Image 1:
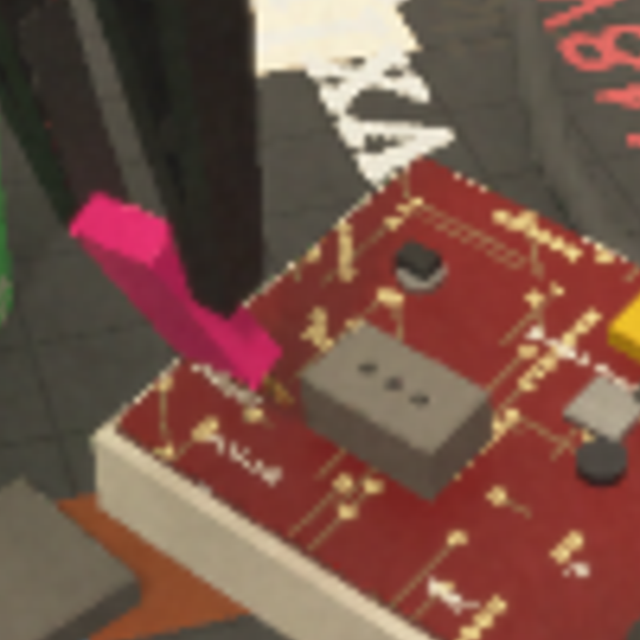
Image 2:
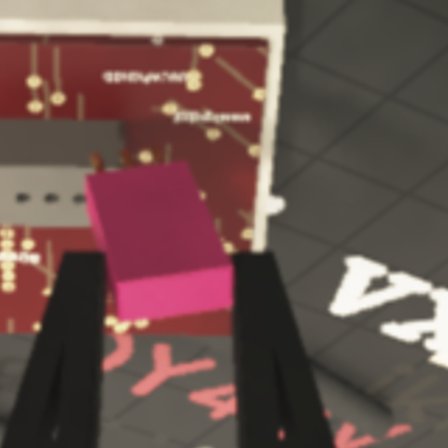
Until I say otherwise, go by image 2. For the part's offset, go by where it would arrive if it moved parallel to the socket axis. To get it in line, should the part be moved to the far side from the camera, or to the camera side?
To the far side from the camera, 10.8 mm.

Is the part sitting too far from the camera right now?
No

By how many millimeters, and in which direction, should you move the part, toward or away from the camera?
10.8 mm away from the camera

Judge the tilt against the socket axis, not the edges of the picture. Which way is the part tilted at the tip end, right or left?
Left

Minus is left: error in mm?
8.4 mm

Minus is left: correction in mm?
-8.4 mm

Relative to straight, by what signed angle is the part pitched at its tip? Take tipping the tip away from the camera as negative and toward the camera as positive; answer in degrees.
-19°

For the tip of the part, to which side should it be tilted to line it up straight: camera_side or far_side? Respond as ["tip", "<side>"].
["tip", "camera_side"]

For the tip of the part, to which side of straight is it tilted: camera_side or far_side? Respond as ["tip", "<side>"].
["tip", "far_side"]
